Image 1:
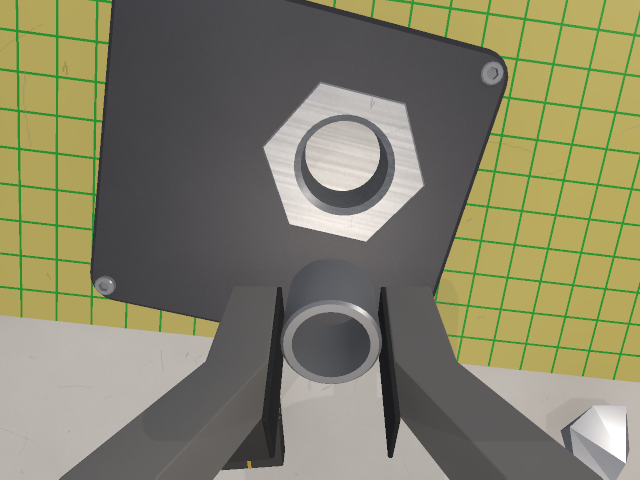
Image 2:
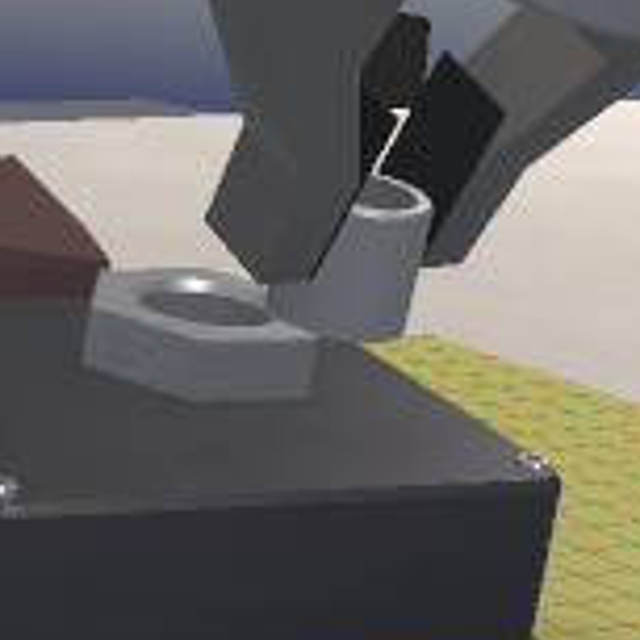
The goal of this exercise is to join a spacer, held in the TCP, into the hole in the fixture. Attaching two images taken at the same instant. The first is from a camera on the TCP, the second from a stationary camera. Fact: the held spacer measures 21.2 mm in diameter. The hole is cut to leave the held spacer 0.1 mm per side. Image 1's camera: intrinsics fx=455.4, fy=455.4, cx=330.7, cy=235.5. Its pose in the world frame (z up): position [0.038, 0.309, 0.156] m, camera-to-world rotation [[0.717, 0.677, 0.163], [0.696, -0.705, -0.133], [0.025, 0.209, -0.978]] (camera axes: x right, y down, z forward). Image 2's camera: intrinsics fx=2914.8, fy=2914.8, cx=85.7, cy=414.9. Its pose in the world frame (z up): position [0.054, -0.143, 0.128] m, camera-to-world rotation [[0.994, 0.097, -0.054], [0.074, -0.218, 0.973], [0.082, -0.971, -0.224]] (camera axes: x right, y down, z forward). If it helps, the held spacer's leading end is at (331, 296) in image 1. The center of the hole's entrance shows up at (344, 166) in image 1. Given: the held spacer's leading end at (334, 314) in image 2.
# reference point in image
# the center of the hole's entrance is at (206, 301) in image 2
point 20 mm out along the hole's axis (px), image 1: (347, 183)
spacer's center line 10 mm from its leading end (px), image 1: (331, 319)
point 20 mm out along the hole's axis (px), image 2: (224, 179)
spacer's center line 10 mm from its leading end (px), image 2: (349, 252)
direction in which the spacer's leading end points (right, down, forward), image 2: [-0.18, 0.91, 0.38]
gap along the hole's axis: 8.0 mm
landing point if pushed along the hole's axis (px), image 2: (326, 365)
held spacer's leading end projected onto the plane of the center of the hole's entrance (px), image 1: (331, 283)
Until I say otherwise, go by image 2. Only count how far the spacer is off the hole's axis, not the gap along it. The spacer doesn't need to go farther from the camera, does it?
Yes, it does.
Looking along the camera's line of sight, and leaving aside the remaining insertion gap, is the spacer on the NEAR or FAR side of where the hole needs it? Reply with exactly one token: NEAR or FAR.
NEAR
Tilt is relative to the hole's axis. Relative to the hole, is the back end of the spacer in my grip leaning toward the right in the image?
Yes
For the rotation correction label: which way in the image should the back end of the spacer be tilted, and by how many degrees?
Left, 3°
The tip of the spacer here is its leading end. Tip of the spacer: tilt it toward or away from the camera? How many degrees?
Toward, 3°
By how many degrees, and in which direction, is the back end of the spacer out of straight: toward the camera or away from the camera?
3°, toward the camera
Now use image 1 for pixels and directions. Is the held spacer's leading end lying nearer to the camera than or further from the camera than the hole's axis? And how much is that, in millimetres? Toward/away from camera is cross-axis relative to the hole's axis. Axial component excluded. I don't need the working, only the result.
30.6 mm further
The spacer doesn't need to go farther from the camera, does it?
No, it doesn't.
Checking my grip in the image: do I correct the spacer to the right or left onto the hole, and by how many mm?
Right, 4.5 mm
